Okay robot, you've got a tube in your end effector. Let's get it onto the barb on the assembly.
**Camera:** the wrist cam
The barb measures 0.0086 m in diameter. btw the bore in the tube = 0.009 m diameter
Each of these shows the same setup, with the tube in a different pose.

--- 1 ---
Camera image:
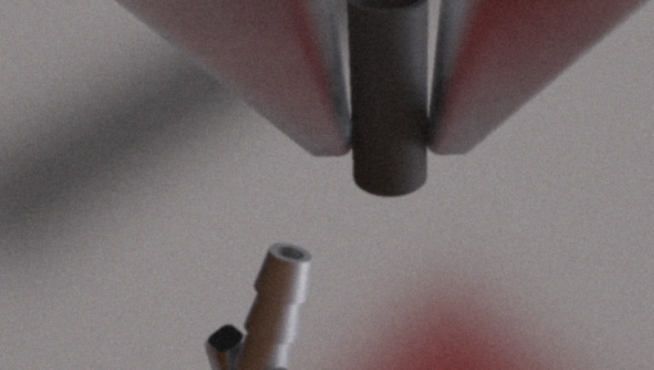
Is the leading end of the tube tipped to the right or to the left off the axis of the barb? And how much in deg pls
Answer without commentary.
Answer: right, 14.1 degrees

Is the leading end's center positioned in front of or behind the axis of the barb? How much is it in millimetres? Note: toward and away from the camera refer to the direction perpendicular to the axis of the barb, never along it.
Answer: behind, 1.8 mm

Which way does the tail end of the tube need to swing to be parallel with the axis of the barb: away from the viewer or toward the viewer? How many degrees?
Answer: away, 15.4 degrees

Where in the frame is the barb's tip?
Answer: (290, 252)

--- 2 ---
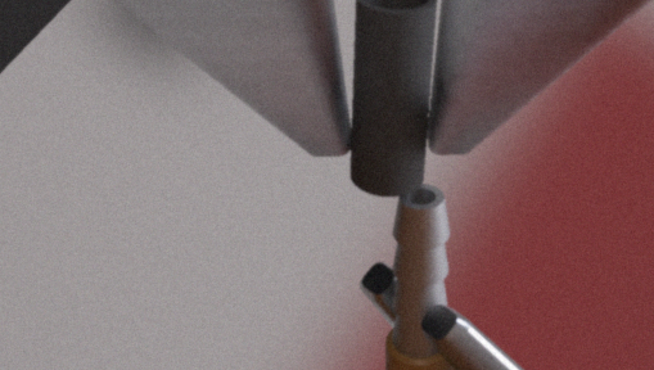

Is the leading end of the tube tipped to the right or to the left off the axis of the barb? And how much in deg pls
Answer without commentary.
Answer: left, 2.7 degrees

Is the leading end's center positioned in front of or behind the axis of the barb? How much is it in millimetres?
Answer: behind, 4.4 mm

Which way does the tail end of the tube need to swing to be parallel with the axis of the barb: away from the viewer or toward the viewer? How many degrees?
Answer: 0.0 degrees

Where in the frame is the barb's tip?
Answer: (421, 196)

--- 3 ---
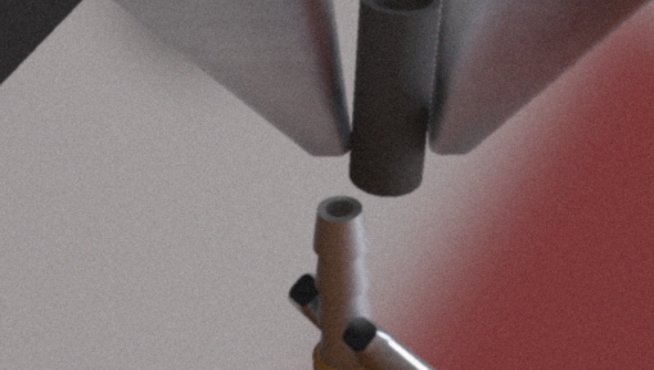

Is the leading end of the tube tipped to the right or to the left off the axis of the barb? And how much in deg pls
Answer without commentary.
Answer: left, 4.8 degrees

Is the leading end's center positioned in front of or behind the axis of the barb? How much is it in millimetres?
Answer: behind, 5.9 mm

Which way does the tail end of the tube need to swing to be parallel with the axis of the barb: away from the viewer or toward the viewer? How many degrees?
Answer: away, 0.7 degrees

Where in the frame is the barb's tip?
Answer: (339, 208)
